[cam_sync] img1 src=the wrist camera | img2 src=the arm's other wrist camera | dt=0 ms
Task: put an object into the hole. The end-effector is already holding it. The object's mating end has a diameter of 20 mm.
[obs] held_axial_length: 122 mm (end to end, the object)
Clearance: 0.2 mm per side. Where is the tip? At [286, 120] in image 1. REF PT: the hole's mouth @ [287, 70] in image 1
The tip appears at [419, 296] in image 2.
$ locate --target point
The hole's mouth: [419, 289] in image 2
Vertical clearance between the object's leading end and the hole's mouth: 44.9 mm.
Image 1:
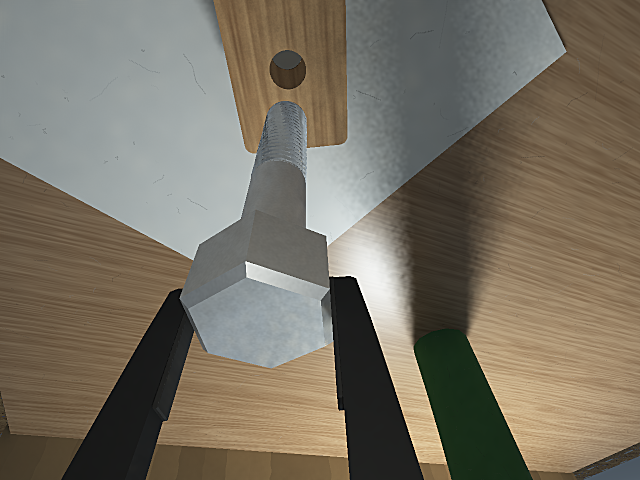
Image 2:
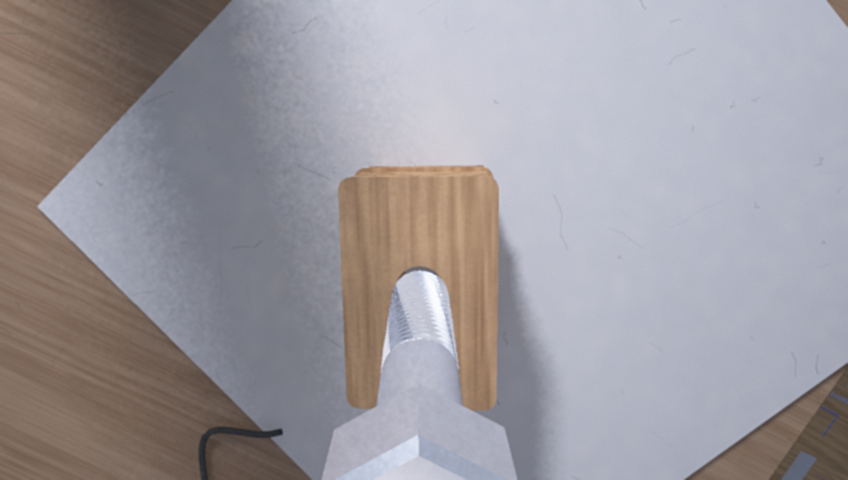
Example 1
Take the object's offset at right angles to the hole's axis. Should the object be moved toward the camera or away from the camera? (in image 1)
toward the camera
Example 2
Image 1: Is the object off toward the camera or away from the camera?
away from the camera
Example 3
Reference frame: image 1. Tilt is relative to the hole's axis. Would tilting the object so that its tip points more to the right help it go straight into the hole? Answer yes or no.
no
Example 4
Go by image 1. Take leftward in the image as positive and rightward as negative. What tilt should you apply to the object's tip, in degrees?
3.5°
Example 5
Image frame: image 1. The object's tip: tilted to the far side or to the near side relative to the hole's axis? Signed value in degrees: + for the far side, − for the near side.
+1.2
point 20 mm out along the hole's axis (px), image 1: [288, 81]
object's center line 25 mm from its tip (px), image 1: [283, 142]
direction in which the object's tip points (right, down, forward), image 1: [-0.02, -0.63, 0.78]
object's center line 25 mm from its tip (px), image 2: [419, 322]
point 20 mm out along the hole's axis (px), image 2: [416, 304]
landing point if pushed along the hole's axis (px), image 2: [426, 265]
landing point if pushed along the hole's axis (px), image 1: [285, 90]
